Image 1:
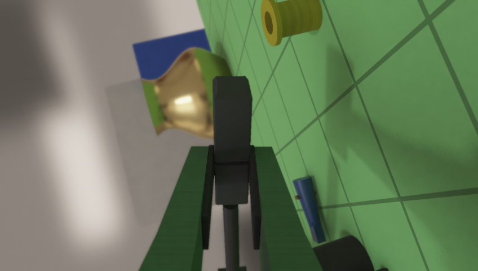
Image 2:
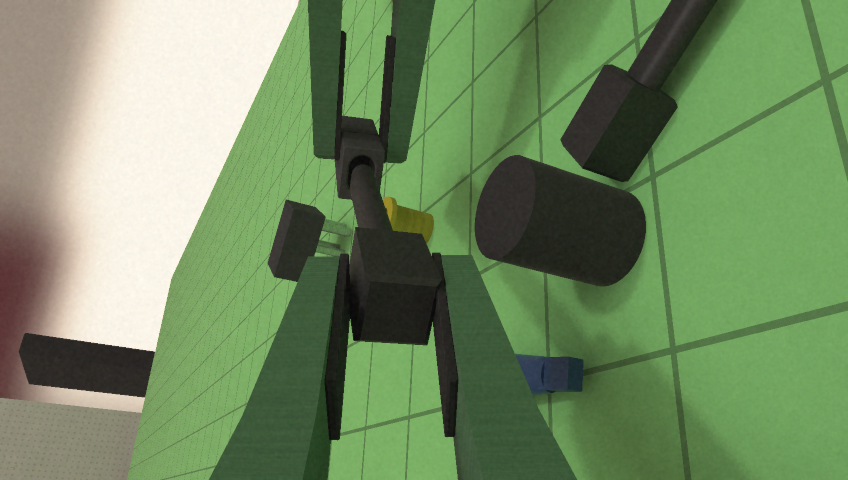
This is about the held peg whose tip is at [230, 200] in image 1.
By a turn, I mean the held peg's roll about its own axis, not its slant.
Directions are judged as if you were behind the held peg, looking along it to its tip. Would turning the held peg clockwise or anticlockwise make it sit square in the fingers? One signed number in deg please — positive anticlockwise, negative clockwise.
+10

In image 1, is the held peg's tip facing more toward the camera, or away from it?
Toward

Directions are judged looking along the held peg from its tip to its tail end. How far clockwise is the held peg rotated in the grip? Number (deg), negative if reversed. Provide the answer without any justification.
-10

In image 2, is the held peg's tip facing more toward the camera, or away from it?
Away

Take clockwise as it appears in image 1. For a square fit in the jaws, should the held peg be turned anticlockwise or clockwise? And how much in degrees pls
Clockwise, 10 degrees
